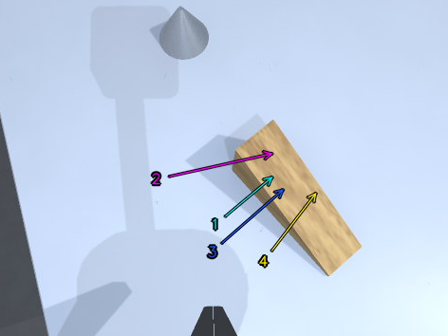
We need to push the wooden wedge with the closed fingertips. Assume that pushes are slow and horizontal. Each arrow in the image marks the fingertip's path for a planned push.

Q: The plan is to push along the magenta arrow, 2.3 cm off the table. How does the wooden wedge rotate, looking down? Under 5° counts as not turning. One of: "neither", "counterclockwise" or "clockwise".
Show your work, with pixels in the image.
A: The push goes from (169, 176) to (271, 153).
In the image, it goes mostly right.
The center of mass is at (285, 188). Projected to the push's height, it's at (289, 183).
The push's line passes above the center of mass.
Pushing right, above the center of mass, turns it clockwise.
Answer: clockwise
